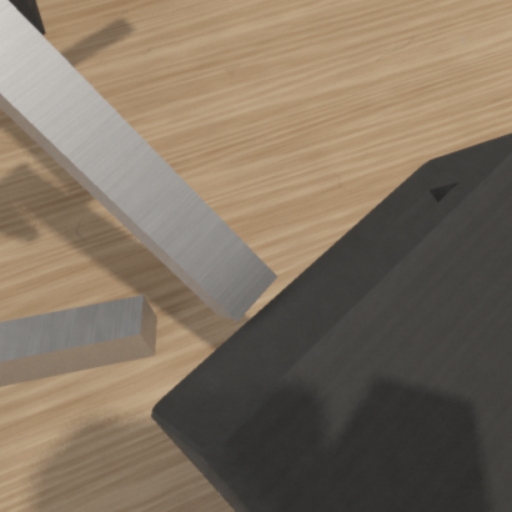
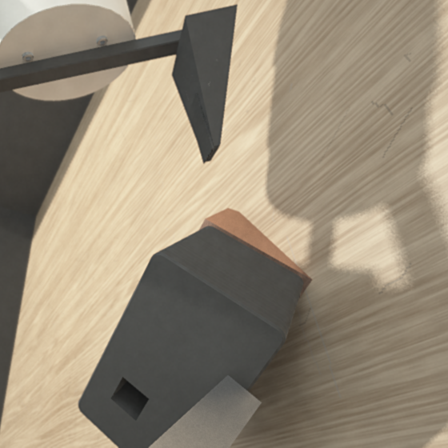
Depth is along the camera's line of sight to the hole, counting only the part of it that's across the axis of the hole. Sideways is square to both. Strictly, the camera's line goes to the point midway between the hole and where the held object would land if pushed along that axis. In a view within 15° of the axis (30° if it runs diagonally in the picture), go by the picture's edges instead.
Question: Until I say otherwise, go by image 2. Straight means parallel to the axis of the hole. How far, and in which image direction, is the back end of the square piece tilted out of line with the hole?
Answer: 8.2° to the left

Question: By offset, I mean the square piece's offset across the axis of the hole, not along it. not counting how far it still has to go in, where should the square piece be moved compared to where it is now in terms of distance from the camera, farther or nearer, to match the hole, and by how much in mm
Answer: farther, 30.6 mm

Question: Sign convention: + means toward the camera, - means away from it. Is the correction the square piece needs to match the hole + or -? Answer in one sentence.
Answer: The correction is -.

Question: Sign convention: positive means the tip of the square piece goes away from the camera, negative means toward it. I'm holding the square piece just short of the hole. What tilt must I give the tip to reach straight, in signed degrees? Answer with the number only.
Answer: -7.0

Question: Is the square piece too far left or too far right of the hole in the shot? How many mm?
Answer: Right, 27.5 mm

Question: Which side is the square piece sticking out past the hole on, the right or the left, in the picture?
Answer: right

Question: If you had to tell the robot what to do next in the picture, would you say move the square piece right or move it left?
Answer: I'd say move it left.
